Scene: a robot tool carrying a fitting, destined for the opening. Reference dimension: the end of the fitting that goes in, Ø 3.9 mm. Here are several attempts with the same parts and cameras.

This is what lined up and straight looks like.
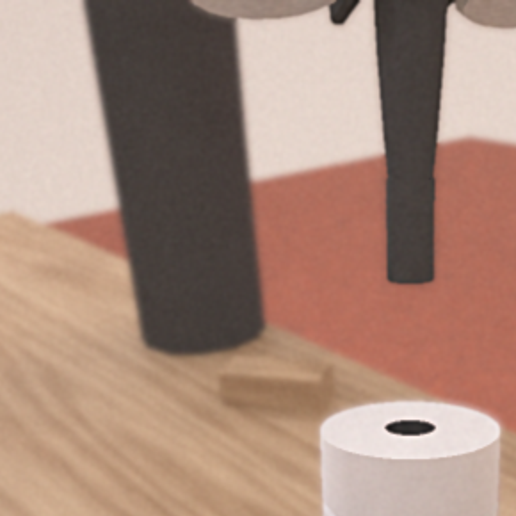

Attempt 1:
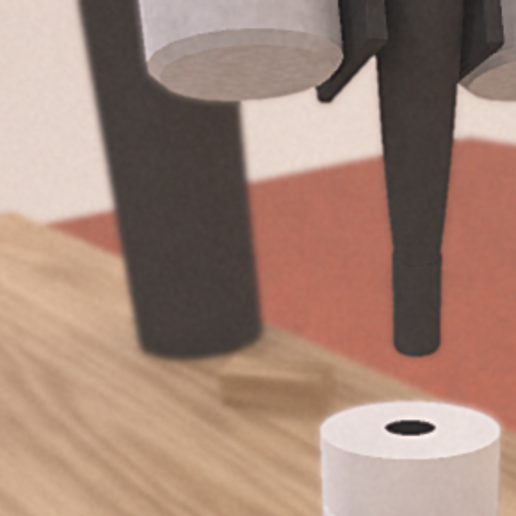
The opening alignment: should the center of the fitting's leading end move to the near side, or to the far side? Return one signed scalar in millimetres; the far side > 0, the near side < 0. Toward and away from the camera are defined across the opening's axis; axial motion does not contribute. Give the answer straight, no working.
1.1

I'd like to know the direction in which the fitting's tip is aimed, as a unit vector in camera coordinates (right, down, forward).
[0.00, 0.81, 0.59]

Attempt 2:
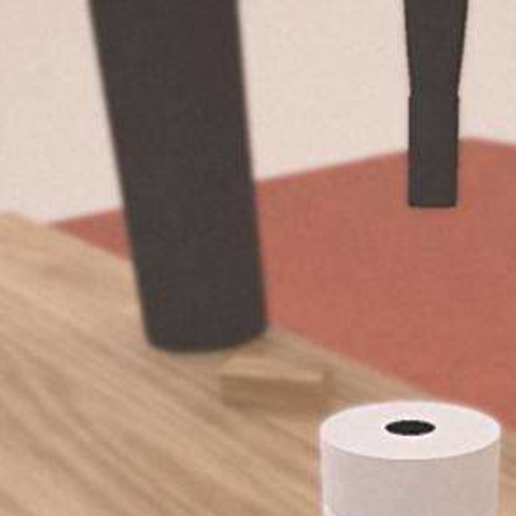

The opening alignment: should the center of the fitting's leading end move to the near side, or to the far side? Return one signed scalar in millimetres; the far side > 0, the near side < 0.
1.2

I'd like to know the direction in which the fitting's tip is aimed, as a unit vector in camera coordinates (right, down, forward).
[-0.01, 0.94, 0.33]

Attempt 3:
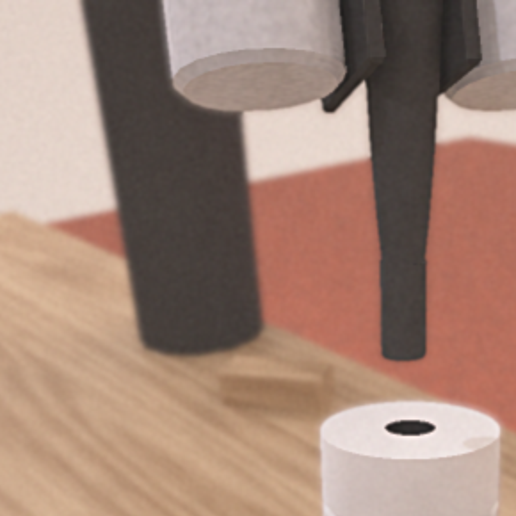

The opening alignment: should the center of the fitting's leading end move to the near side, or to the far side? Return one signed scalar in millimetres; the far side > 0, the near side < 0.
-1.2

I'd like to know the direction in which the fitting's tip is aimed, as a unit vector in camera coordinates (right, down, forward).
[0.00, 0.93, 0.37]
